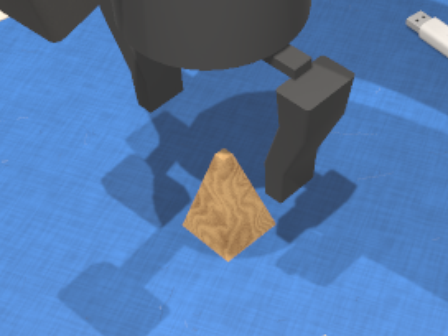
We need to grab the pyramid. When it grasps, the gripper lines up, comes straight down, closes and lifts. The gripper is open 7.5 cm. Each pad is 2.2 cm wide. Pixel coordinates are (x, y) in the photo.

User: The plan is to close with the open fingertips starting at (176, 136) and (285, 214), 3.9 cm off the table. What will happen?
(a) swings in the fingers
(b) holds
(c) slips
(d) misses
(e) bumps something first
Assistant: b
